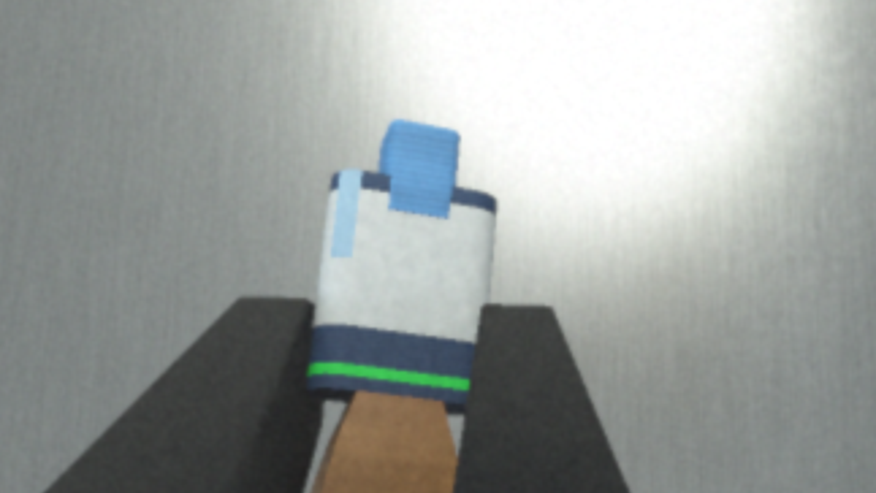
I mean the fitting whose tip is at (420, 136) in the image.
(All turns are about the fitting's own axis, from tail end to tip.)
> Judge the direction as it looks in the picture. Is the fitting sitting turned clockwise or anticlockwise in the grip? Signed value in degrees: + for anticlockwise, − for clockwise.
-17

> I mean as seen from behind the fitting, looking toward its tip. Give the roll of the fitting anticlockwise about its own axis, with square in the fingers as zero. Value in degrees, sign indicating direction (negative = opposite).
-17

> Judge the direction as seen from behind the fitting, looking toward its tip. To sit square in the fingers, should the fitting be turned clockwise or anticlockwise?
Anticlockwise

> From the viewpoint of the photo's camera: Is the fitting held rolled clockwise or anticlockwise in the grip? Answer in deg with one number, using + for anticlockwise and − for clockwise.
-17
